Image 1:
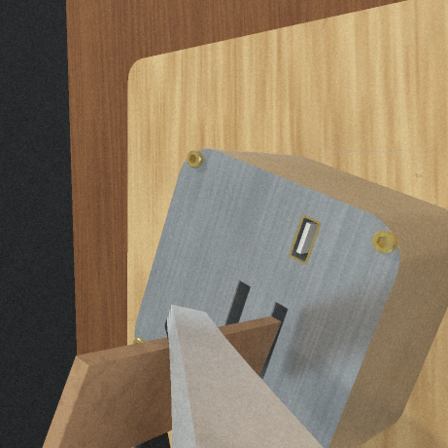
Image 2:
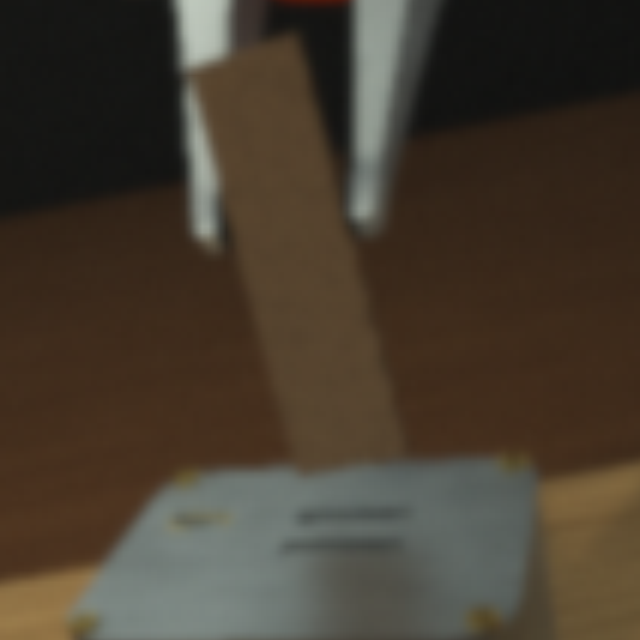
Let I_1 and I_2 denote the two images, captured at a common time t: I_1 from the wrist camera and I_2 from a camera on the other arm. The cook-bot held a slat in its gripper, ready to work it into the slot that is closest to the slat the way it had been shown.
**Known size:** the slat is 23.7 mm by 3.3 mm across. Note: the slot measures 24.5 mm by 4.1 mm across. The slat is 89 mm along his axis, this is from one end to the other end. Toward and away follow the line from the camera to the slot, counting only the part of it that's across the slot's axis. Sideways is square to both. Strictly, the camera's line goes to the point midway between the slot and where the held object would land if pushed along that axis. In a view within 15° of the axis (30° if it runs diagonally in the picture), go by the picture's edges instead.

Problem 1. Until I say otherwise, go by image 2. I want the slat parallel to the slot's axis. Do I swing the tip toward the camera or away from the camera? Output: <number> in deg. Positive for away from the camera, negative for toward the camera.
9
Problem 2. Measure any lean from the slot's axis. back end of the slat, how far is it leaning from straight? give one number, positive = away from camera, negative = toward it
+9°
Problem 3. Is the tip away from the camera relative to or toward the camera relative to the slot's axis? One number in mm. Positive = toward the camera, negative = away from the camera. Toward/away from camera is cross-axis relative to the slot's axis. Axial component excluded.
-4
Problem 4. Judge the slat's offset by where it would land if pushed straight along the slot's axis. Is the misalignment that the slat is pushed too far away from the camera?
Yes
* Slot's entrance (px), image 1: (268, 341)
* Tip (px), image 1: (261, 355)
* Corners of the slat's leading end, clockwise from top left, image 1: (271, 316), (281, 321), (251, 394), (242, 388)
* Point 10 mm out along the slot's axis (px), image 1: (250, 347)
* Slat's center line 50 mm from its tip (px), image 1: (173, 384)
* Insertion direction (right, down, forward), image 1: [0.75, 0.03, 0.66]
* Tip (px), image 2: (354, 465)
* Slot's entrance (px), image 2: (354, 514)
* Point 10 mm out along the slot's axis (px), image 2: (347, 470)
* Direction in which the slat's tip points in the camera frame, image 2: [0.27, 0.96, 0.10]
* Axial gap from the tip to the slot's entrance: 9 mm
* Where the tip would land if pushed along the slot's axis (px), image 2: (360, 506)
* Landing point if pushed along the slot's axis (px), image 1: (278, 349)
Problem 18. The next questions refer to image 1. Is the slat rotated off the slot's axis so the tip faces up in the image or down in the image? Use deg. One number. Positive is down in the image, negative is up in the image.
0
